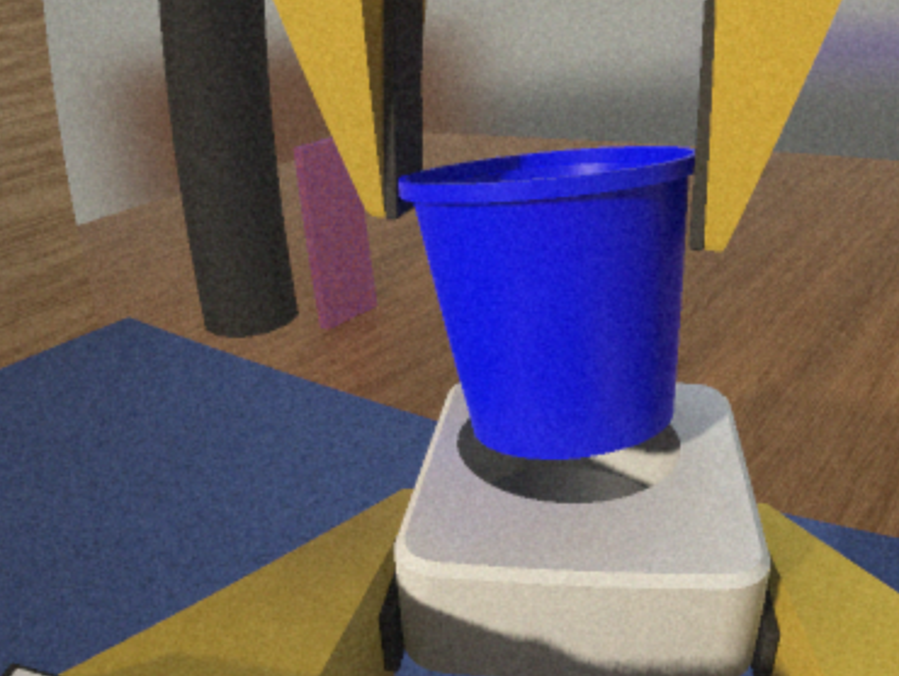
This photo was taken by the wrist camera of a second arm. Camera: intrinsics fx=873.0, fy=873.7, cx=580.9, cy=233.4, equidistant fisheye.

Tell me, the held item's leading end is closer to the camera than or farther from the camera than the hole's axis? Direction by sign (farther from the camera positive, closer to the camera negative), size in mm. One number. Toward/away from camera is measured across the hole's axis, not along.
+2

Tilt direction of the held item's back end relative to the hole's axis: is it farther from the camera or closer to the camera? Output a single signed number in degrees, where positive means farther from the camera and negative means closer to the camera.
+7.1

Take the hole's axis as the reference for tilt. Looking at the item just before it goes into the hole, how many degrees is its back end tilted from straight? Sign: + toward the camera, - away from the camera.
-7.1°

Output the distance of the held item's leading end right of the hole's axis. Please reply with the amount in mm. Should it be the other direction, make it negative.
0

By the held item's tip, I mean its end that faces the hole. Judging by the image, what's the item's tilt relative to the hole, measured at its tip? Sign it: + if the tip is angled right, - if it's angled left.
7.0°
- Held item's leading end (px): [573, 417]
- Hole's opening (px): [569, 440]
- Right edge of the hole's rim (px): [680, 443]
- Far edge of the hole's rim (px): [571, 389]
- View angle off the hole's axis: 59.4 deg
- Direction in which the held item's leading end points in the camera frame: [0.09, 0.98, 0.17]
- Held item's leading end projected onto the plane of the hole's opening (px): [572, 432]
